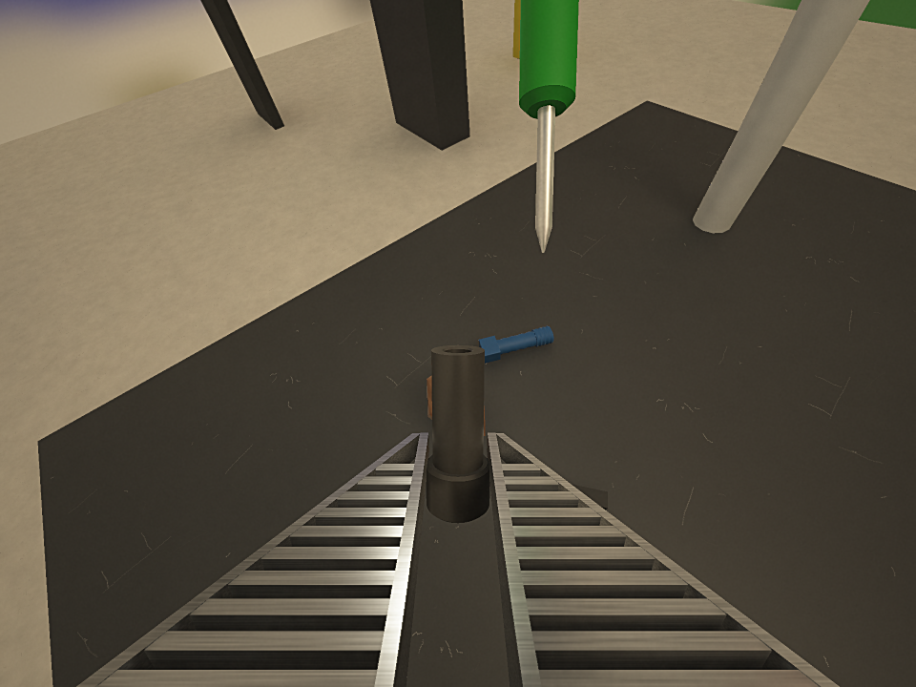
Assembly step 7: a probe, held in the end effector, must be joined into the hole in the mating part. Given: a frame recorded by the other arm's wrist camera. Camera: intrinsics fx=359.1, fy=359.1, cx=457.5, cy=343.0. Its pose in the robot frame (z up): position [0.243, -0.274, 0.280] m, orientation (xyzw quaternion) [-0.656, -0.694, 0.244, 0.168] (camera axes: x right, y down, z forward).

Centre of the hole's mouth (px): (458, 349)
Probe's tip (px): (543, 252)
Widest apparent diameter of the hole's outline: 28 px
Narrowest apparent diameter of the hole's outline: 5 px
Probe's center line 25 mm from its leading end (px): (545, 145)
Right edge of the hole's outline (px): (471, 350)
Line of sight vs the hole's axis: 79°
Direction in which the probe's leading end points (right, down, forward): [0.00, 0.99, 0.12]
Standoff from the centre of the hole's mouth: 20 mm
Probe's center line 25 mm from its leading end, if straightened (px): (547, 143)
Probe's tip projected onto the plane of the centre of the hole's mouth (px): (539, 334)
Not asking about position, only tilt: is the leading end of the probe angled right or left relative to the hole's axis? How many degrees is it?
1° right
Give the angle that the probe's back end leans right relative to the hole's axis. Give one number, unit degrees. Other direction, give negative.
-1
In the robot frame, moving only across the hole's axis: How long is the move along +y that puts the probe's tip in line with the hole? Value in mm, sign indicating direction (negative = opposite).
-18
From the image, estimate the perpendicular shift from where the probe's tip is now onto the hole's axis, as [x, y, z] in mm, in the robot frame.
[16.0, -18.4, 16.5]
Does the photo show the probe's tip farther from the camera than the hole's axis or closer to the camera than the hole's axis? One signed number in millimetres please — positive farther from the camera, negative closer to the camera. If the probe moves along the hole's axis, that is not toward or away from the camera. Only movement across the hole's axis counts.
23
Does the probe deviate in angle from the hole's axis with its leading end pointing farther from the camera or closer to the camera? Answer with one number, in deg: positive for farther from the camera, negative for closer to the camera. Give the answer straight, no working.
-3
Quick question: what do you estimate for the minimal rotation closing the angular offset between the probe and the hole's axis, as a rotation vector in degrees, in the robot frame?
[0, 3, 0]
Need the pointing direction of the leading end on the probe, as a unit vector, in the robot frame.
[0.75, 0.01, -0.66]
